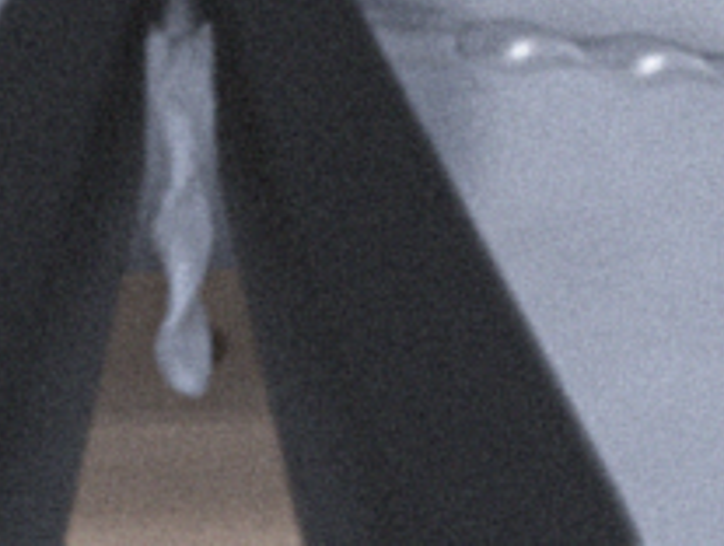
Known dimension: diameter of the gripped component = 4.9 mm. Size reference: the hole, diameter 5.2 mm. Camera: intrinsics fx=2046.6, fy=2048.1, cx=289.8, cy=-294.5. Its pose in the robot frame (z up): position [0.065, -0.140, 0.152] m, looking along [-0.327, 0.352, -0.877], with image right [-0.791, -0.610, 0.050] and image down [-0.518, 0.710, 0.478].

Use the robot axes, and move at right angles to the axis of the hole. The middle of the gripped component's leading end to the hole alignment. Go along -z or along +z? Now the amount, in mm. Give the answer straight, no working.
-z, 6.0 mm
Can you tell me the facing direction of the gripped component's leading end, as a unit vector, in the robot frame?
[-0.59, 0.80, 0.10]
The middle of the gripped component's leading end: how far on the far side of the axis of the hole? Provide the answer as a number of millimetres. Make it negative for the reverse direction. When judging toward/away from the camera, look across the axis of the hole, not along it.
-6.0
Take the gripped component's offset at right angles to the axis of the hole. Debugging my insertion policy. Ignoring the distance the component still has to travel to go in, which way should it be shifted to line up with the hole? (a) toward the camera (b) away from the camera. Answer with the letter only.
b
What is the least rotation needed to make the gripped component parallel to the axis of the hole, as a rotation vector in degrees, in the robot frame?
[-5, -4, 2]
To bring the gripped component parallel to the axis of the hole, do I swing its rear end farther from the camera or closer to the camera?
Closer
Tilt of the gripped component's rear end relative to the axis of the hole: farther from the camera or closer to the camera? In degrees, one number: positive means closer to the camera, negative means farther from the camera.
-5.9
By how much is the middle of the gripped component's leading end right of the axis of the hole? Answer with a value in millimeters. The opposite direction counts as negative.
-1.7
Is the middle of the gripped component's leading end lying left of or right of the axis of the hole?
Left
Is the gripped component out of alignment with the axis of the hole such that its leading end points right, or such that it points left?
Left
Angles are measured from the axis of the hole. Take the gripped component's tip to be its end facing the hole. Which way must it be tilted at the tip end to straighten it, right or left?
right
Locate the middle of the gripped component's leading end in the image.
[182, 379]
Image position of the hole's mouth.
[199, 346]
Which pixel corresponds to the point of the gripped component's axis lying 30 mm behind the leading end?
[180, 81]
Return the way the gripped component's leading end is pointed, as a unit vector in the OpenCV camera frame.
[-0.02, 0.92, 0.38]
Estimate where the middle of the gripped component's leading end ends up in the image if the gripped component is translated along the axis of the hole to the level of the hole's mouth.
[183, 400]
